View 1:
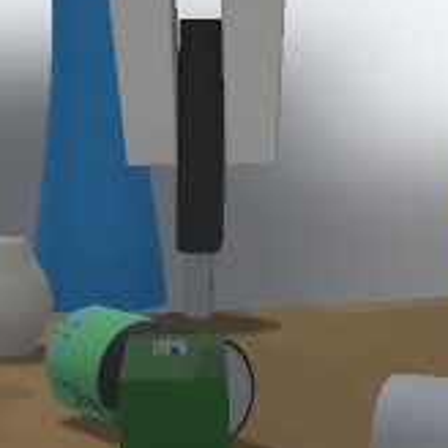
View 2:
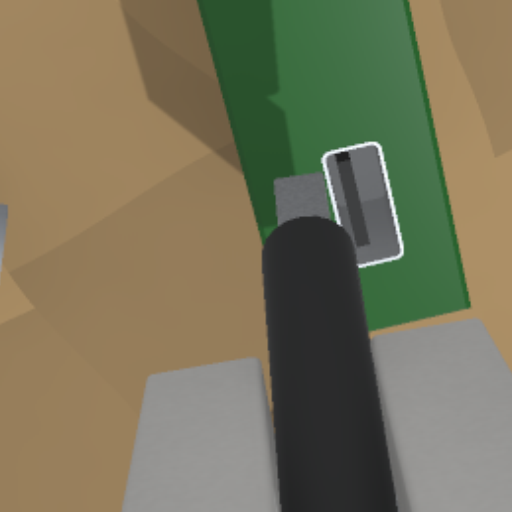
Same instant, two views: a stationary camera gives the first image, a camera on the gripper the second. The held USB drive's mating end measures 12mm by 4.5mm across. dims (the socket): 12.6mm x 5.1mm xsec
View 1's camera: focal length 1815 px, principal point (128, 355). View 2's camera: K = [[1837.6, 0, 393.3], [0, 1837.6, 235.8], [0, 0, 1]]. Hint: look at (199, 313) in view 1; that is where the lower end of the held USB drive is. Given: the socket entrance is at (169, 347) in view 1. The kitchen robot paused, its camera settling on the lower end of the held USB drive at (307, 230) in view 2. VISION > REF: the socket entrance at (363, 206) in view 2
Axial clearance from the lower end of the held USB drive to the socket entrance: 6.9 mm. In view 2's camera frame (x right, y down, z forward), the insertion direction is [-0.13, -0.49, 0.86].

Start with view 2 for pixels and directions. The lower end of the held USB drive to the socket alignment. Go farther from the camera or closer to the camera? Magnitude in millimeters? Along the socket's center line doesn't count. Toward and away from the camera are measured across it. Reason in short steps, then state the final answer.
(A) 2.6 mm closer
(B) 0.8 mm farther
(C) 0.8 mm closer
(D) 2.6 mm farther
View 2: tip at (307, 230), socket at (363, 206)
View 1: tip at (199, 313), socket at (169, 347)
Let g be the gap along the axis, d the offset away from view 2's camera, and s the offset to the right in view 2
s ≈ -5.6 mm
In view 2 it looks 1.0 mm out along the axis: 0.49 g + 0.87 d + 0.03 s = 1.0
In view 1 it looks 6.3 mm out along the axis: 0.98 g + 0.18 d + 0.01 s = 6.3
Solving: g = 7.0 mm, d = -2.6 mm
Answer: D

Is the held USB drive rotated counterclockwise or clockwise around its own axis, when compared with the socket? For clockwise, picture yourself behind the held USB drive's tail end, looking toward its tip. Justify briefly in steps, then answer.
Across its tip, its midline runs from (283, 234) to (331, 227)
Matched to the socket, that would run from (283, 236) to (331, 225)
So it's rolled about 4° clockwise
Answer: Clockwise

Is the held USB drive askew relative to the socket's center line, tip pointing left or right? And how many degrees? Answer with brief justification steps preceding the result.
Tip at (307, 230)
30 mm back along its center line: (331, 423)
If it were straight, that would be at (342, 420)
The difference has a component of 11.6 px left
At about 12.88 px/mm, that's 11.6 / 12.88 = 0.9 mm
Its tail end leans asin(0.9 / 30) = 2° that way, so its tip points right
Answer: Right, 2°
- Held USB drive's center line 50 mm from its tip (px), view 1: (203, 35)
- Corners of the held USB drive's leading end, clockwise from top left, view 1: (189, 307), (213, 308), (209, 318), (184, 318)
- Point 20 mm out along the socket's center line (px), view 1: (167, 240)
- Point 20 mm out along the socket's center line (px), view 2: (390, 317)
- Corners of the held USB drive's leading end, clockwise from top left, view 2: (273, 177), (322, 170), (340, 282), (292, 289)
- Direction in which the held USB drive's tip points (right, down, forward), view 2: [-0.10, -0.50, 0.86]
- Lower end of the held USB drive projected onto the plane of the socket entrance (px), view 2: (300, 195)
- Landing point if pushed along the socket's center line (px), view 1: (200, 350)

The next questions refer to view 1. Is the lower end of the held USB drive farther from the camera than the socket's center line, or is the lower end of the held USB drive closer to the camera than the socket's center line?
Closer

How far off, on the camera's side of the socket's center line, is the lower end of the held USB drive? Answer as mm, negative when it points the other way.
2.8
